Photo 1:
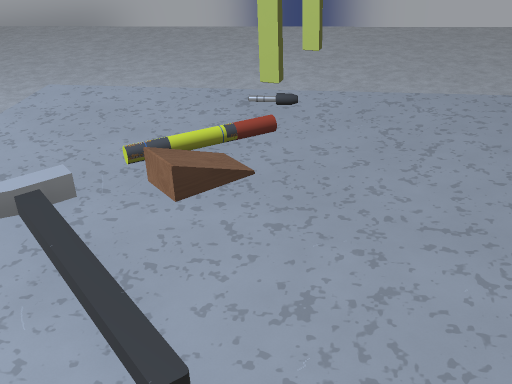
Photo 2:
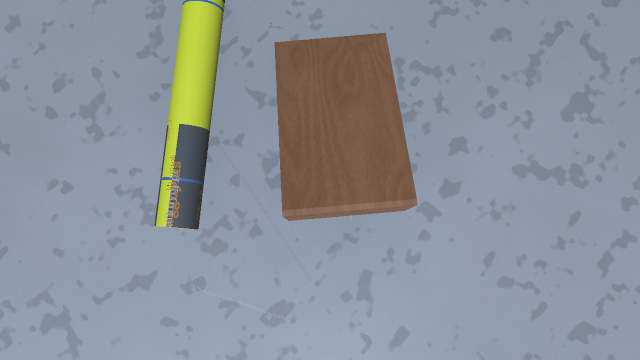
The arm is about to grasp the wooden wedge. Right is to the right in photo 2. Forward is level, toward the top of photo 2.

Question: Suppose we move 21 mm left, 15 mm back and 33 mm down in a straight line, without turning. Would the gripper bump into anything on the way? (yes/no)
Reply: no
